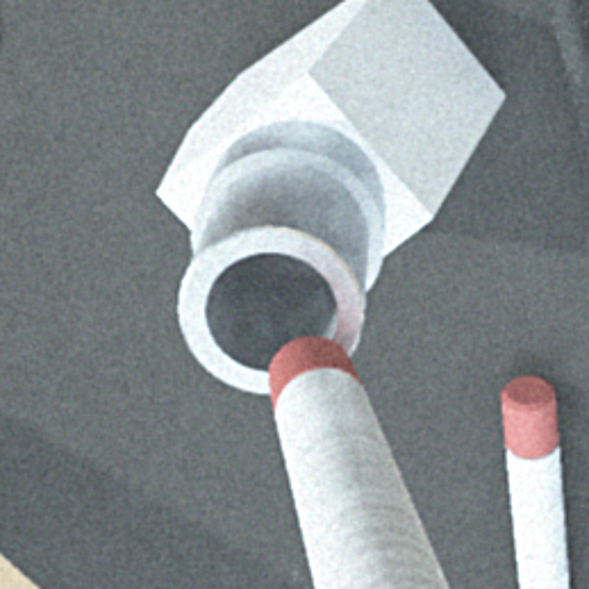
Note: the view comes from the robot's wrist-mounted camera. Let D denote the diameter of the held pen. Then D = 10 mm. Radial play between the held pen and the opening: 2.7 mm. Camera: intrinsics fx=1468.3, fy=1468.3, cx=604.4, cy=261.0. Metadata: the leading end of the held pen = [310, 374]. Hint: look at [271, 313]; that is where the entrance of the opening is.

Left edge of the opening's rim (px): [205, 302]
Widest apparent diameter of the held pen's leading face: 69 px
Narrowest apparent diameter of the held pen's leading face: 64 px
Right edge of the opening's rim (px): [337, 324]
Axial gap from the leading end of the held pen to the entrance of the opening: 3.3 mm
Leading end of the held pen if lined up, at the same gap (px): [269, 324]
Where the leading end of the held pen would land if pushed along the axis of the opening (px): [312, 362]

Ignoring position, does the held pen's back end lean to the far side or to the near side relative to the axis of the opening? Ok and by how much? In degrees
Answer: 8 degrees to the near side

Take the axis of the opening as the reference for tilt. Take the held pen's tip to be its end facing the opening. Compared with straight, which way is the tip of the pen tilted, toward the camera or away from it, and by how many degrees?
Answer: Away from the camera, 8°

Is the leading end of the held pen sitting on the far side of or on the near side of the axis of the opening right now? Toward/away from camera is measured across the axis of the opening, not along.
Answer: Far side

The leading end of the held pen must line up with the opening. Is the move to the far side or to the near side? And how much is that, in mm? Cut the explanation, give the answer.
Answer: 5.4 mm to the near side

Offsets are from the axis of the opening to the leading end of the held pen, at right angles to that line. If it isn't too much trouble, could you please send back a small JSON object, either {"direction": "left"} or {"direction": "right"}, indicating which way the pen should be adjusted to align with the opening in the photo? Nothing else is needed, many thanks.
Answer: {"direction": "left"}

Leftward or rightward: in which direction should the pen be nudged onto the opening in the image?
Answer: Leftward

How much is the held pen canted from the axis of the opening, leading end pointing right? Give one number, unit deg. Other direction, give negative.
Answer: -8
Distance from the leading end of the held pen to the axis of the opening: 7.9 mm
